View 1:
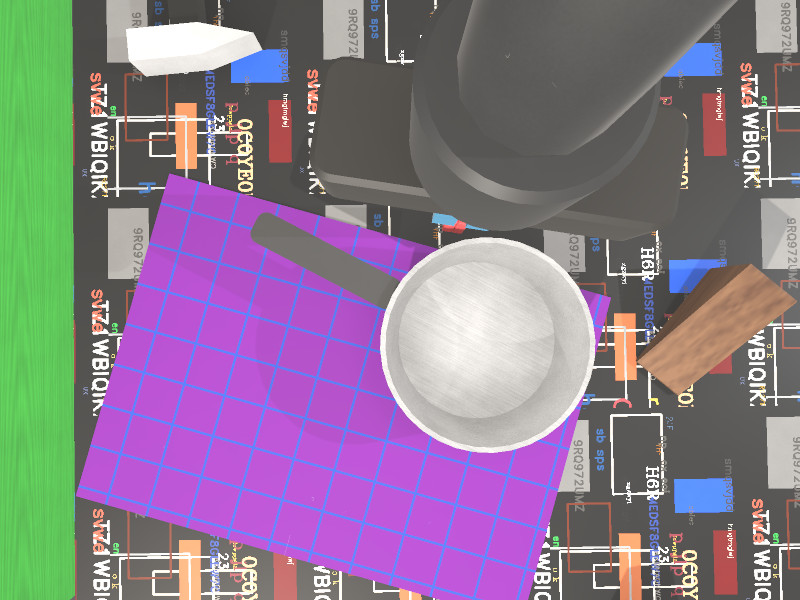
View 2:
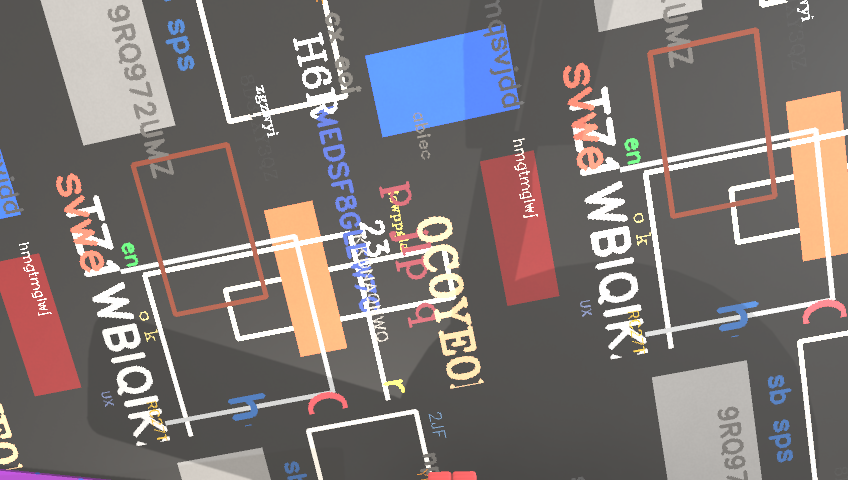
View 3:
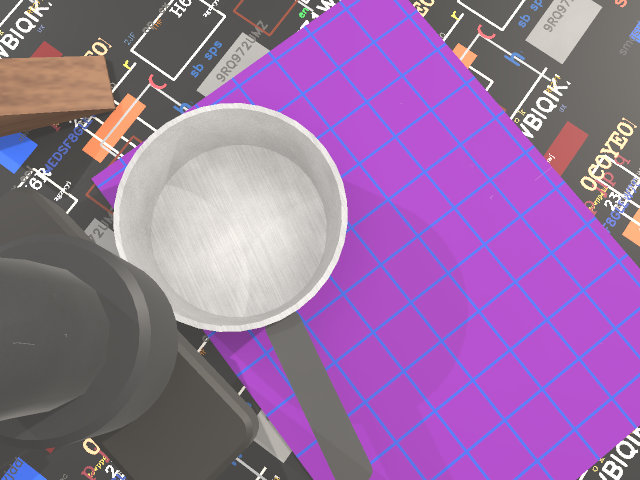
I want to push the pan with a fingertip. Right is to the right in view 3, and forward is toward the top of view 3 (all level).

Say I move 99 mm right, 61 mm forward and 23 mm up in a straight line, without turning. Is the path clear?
No.
